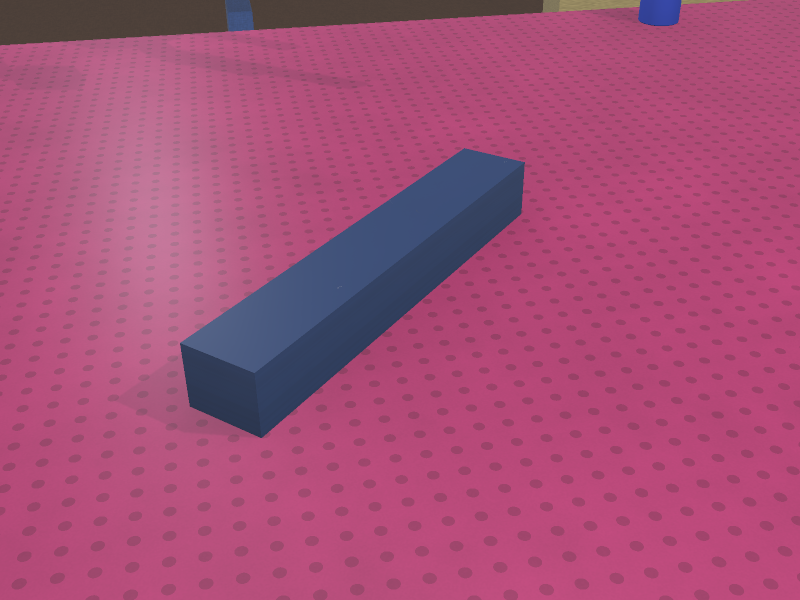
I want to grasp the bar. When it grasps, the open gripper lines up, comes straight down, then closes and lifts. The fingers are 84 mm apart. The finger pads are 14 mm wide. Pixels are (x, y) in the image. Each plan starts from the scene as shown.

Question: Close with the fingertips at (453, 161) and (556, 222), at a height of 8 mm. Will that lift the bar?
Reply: No

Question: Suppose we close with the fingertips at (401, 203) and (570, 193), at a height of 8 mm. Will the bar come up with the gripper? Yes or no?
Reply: No

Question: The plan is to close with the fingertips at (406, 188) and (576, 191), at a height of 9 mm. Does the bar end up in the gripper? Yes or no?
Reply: No
